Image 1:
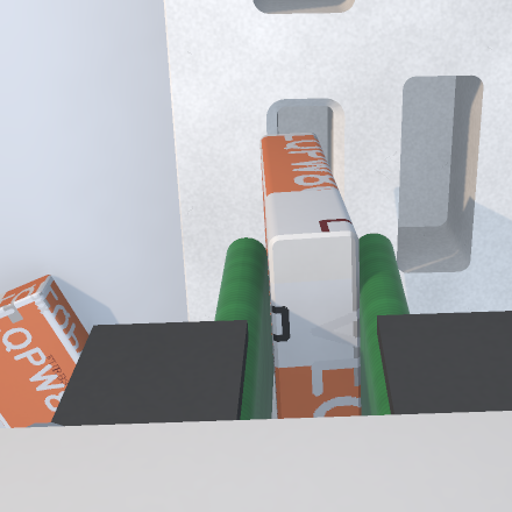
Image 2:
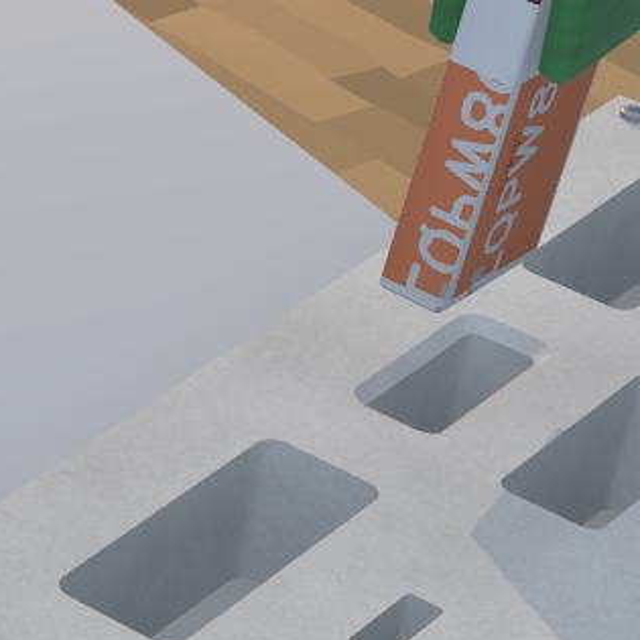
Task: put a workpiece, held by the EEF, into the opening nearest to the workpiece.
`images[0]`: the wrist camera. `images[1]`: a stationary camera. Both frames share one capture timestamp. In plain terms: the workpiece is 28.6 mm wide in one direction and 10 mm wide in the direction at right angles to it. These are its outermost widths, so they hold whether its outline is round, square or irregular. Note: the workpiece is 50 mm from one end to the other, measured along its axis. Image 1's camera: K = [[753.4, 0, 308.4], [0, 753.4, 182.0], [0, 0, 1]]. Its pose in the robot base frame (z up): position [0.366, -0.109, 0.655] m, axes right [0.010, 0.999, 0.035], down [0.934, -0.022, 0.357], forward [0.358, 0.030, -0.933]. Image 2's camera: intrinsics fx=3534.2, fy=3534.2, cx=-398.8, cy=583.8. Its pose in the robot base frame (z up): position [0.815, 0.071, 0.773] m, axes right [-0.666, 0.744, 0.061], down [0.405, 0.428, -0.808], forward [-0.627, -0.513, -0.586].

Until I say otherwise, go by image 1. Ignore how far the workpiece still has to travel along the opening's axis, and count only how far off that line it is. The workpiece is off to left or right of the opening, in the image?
Left
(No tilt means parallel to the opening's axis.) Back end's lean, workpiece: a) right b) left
a
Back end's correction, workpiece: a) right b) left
b
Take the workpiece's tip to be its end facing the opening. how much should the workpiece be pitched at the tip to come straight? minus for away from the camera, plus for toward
+4°
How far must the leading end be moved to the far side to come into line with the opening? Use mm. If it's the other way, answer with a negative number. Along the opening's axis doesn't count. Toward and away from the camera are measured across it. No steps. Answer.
0
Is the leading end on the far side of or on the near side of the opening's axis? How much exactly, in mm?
0 mm
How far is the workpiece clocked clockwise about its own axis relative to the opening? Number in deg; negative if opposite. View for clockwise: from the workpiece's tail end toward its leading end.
-1
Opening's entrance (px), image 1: (306, 181)
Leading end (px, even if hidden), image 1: (292, 211)
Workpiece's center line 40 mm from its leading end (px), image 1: (310, 313)
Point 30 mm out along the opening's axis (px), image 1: (312, 249)
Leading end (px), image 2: (457, 269)
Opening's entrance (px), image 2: (454, 372)
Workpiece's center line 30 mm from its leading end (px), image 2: (521, 72)
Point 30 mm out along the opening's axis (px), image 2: (499, 182)
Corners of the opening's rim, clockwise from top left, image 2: (363, 396), (474, 318), (541, 349), (432, 428)
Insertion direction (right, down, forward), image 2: [-0.06, 0.81, 0.59]
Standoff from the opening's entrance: 15 mm
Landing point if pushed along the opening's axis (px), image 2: (435, 363)
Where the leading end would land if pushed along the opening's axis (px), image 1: (290, 181)
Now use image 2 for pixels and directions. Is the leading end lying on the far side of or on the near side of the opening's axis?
Far side
